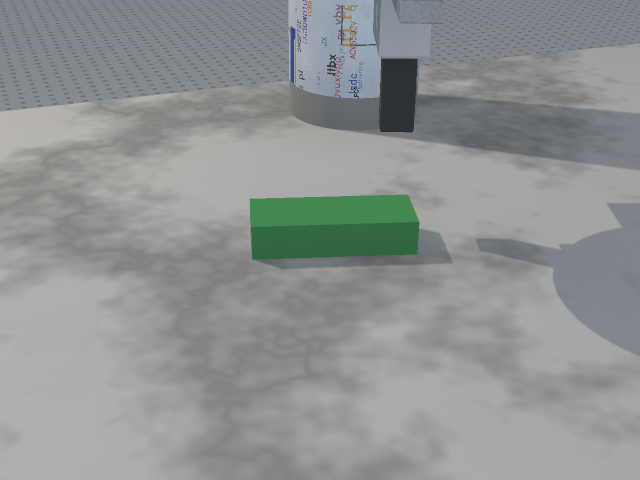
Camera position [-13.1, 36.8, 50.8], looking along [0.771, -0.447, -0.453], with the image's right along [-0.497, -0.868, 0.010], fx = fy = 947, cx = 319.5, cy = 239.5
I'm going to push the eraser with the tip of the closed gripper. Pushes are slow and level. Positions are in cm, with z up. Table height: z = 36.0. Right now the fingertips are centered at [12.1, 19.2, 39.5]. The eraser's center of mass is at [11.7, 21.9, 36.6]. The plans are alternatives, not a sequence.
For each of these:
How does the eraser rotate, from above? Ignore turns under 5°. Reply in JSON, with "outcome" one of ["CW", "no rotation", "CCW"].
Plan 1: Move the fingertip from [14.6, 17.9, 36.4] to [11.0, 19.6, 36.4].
{"outcome": "CW"}
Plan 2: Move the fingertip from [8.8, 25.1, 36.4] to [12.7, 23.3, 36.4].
{"outcome": "CW"}
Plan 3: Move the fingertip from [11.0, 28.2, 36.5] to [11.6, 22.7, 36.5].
{"outcome": "CW"}
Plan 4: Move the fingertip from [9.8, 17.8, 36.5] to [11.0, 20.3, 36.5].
{"outcome": "no rotation"}
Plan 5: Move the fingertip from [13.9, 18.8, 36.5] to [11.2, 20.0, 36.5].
{"outcome": "CW"}
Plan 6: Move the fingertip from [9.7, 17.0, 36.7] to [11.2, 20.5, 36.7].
{"outcome": "no rotation"}
